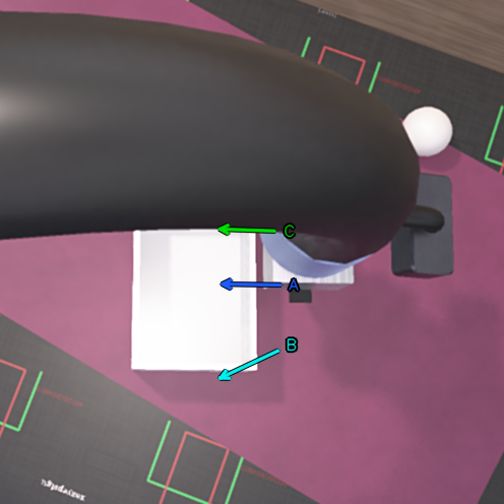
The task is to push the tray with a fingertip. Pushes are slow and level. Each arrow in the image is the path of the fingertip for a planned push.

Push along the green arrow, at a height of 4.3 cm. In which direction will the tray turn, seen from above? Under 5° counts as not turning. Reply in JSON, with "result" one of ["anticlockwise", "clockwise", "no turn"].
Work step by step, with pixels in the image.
The push goes from (274, 230) to (219, 229).
In the image, it goes mostly left.
The center of mass is at (190, 285). Projected to the push's height, it's at (193, 281).
The push's line passes above the center of mass.
Pushing left, above the center of mass, turns it counterclockwise.
Answer: {"result": "anticlockwise"}
